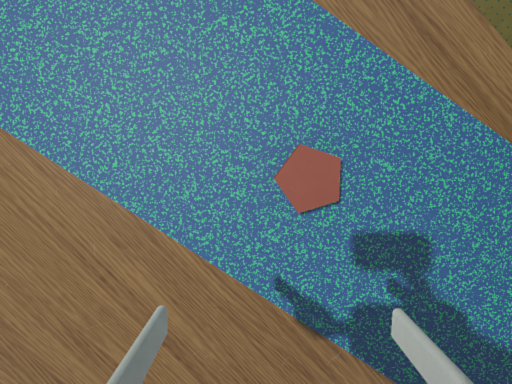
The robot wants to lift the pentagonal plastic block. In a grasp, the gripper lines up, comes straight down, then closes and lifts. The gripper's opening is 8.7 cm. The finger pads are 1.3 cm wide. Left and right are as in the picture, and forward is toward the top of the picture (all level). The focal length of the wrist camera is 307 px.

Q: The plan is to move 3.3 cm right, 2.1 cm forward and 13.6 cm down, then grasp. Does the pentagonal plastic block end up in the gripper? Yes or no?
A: No

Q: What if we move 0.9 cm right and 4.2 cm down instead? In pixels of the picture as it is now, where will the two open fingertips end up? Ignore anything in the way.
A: (207, 278) and (372, 280)
